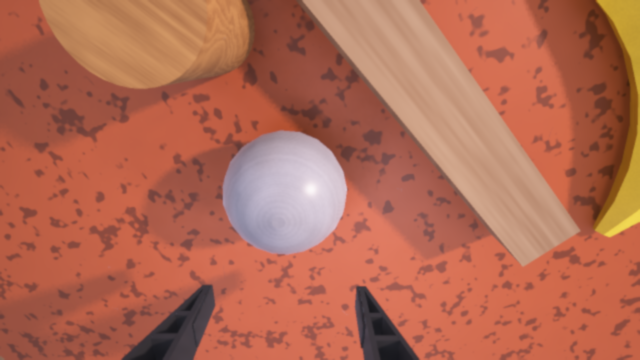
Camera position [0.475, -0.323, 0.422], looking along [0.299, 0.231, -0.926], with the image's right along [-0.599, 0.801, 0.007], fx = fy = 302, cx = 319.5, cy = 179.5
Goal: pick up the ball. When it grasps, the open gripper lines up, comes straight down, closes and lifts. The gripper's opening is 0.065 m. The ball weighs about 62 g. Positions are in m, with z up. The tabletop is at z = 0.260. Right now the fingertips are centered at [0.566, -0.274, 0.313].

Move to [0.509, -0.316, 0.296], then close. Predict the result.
It slips out as the fingers close.

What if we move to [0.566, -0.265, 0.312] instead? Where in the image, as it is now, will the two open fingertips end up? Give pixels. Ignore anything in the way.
[231, 301] and [369, 303]

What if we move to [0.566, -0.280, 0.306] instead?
[208, 278] and [344, 279]

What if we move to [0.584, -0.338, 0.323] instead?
[42, 266] and [207, 268]

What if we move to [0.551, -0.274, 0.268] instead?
[251, 222] and [362, 224]

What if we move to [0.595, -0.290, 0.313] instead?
[154, 317] and [290, 318]

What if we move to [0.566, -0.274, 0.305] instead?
[219, 283] and [353, 284]

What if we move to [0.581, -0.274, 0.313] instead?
[198, 314] and [335, 315]
